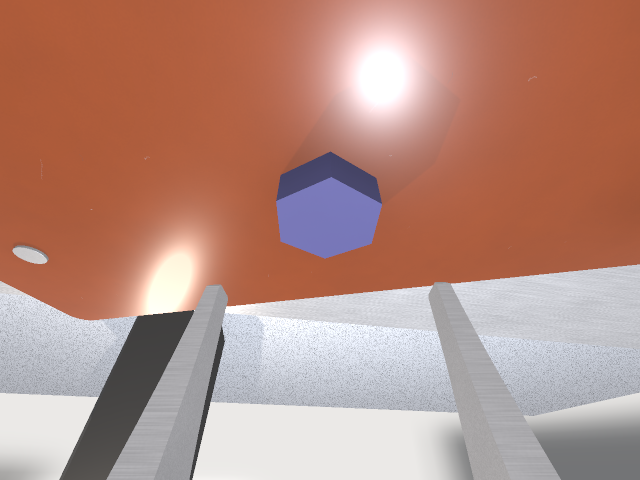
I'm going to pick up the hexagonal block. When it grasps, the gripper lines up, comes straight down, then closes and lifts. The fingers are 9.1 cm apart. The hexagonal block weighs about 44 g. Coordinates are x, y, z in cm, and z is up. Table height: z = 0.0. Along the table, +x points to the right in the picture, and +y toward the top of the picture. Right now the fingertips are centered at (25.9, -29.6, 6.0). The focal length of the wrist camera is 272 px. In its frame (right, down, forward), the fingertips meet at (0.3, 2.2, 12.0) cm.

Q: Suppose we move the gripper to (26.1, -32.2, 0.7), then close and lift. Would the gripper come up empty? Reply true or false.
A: true

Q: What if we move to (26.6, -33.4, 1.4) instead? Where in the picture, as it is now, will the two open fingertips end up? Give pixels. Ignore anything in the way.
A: (267, 260) and (406, 259)

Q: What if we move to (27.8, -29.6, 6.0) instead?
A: (266, 292) and (475, 290)

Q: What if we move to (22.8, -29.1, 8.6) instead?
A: (120, 347) and (370, 346)

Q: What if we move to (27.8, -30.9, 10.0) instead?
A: (257, 401) and (498, 401)

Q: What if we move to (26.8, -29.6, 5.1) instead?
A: (248, 274) and (445, 271)

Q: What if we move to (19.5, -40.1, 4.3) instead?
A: (183, 342) and (300, 341)
